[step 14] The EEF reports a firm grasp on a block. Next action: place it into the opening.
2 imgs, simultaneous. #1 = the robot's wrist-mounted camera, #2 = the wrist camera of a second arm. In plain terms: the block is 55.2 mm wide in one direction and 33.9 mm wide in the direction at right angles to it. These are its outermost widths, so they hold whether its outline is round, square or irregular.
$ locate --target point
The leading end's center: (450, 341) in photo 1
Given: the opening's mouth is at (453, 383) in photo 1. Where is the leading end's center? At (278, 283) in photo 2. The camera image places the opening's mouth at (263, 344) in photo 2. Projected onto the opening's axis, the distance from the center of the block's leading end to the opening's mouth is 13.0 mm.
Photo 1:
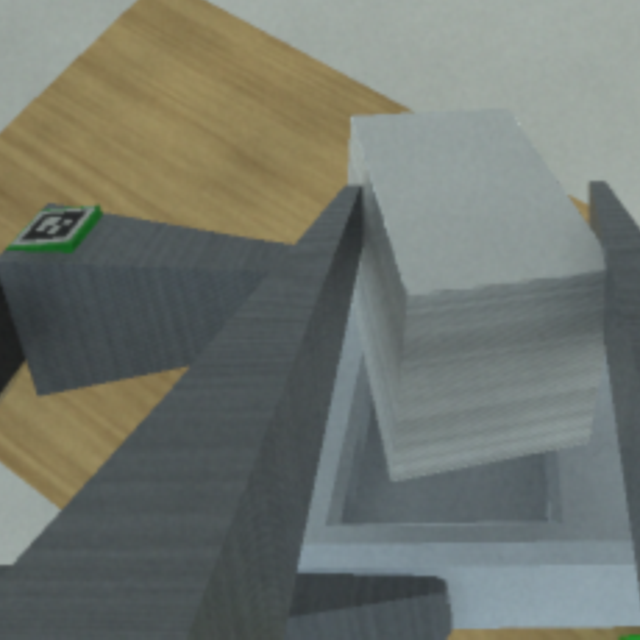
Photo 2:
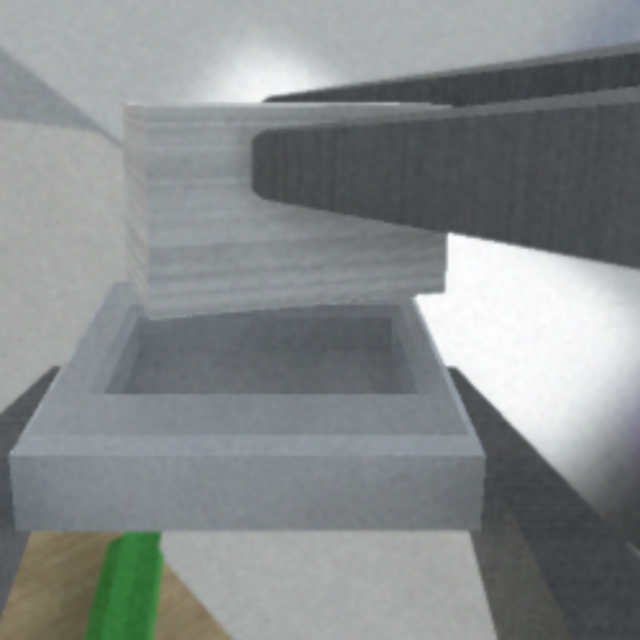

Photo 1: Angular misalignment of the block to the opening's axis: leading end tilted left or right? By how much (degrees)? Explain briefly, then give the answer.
Leading end at (450, 341)
30 mm back along its center line: (465, 206)
If it were straight, that would be at (445, 205)
The difference has a component of 19.6 px right
At about 5.51 px/mm, that's 19.6 / 5.51 = 3.6 mm
Its tail end leans asin(3.6 / 30) = 7° that way, so its leading end points left
Answer: left, 7°
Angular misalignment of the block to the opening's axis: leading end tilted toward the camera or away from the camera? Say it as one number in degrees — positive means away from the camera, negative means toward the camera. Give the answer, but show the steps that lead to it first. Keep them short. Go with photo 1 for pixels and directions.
If it were straight, the block would be seen about 49° from end-on
It's seen about 49° from end-on
Its tail end leans 49 - 49 = 0°
Answer: 0
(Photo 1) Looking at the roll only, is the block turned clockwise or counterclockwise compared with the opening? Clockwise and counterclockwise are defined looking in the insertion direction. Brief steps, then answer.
Across its leading end, its midline runs from (363, 354) to (533, 329)
Matched to the opening, that would run from (363, 333) to (538, 349)
So it's rolled about 18° counterclockwise
Answer: counterclockwise
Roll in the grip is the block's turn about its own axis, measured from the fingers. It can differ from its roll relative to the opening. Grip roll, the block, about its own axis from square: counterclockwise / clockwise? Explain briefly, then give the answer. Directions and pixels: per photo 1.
Across its leading end, its midline runs from (363, 354) to (533, 329)
Square in the fingers, that would run from (363, 333) to (538, 349)
So it's rolled about 18° counterclockwise
Answer: counterclockwise
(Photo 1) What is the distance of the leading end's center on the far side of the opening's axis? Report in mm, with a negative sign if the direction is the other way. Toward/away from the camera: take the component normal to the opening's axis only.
-3.0
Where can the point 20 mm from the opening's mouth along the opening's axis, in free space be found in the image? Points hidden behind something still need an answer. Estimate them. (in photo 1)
(450, 300)
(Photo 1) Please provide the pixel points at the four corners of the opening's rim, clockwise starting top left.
(383, 291), (535, 289), (550, 512), (339, 515)
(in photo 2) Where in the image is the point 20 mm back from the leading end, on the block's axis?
(278, 182)
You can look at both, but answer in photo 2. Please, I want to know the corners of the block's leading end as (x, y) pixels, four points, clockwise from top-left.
(125, 273), (370, 256), (446, 294), (149, 320)
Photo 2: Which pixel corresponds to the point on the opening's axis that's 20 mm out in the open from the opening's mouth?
(262, 249)
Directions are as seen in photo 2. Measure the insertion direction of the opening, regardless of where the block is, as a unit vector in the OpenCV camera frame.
[0.00, 0.97, 0.23]
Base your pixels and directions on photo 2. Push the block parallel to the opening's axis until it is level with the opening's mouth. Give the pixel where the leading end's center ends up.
(278, 344)
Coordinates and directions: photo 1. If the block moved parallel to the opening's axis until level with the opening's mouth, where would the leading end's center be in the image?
(453, 395)
